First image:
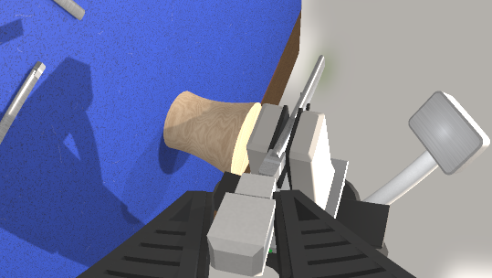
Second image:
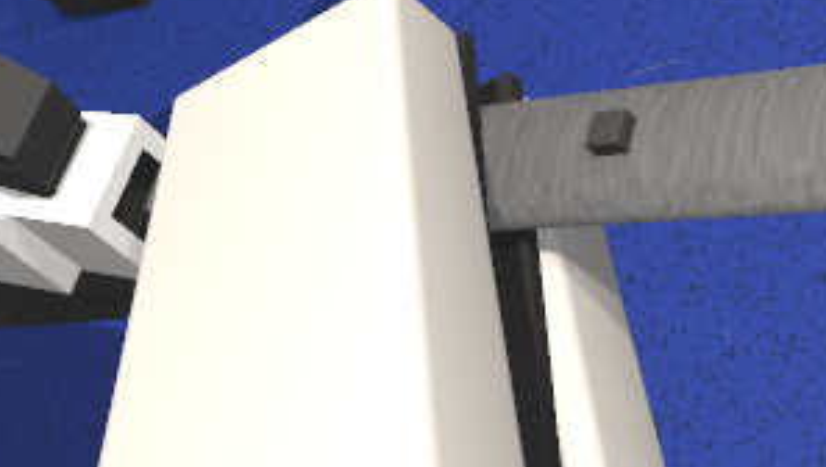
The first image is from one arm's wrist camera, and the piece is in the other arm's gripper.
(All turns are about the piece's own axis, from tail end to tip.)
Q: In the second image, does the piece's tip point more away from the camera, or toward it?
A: away
